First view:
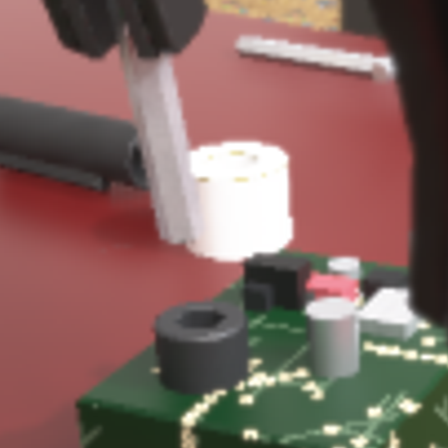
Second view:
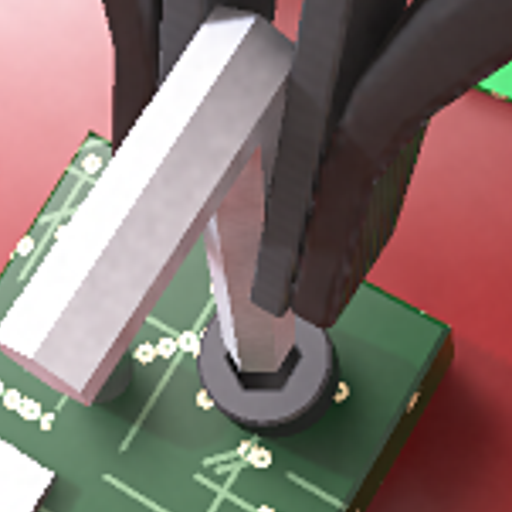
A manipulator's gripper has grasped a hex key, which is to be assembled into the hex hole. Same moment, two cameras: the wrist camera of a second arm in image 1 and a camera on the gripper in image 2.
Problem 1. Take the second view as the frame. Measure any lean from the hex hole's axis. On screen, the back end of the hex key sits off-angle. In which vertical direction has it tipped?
Up

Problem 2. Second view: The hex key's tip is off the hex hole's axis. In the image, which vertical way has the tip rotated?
Down

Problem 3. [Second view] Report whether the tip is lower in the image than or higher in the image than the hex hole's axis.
lower

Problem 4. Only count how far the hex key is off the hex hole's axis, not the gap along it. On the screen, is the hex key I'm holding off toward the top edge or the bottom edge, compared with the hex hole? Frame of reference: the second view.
bottom

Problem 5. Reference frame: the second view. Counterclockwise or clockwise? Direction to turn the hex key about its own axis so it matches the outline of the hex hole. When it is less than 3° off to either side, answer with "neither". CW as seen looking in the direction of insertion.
neither

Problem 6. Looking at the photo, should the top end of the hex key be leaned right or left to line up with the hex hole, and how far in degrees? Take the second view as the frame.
Left, 7°

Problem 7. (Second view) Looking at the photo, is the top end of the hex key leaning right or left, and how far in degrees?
Right, 7°
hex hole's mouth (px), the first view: (200, 318)
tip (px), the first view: (184, 236)
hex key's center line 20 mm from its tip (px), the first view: (152, 88)
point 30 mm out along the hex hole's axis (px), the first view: (181, 94)
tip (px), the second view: (259, 342)
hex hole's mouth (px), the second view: (263, 357)
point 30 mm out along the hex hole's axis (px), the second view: (203, 274)
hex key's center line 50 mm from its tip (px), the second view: (230, 79)
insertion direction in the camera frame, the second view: [0.24, 0.32, 0.92]
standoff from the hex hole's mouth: 11 mm
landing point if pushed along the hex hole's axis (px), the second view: (277, 367)
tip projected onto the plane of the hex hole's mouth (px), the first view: (191, 315)
